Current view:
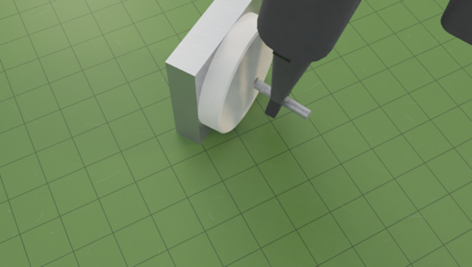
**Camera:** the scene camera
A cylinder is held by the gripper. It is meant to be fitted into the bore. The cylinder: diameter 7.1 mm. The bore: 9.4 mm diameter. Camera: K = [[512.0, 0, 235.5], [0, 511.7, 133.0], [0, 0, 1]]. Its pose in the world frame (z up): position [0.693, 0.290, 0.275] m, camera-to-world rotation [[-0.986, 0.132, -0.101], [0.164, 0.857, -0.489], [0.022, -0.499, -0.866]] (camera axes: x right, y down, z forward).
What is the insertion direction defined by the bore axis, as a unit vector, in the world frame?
[0.78, -0.63, 0.00]
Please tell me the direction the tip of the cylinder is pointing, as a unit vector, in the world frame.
[0.70, -0.72, 0.01]
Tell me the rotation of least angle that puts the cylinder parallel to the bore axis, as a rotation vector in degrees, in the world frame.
[0, 0, 7]
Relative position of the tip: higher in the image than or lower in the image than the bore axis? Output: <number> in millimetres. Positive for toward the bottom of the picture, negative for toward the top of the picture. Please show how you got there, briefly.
Tip at (257, 84), bore at (254, 83)
Gap along the axis ≈ 2.0 mm
Pushed straight in, it lands at (254, 82)
Its miss has a component of 0.9 px toward the top of the picture
Scale that way ≈ 1.45 px/mm
Offset = 0.9 / 1.45 = 0.6 mm
Answer: -0.6
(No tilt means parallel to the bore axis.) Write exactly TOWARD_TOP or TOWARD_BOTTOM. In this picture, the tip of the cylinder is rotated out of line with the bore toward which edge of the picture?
TOWARD_TOP
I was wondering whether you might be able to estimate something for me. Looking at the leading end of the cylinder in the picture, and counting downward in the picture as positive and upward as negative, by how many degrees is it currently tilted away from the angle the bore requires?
-6°
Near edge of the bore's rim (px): (253, 83)
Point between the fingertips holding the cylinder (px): (277, 102)
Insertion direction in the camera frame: [-0.87, -0.43, 0.23]
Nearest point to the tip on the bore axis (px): (257, 85)
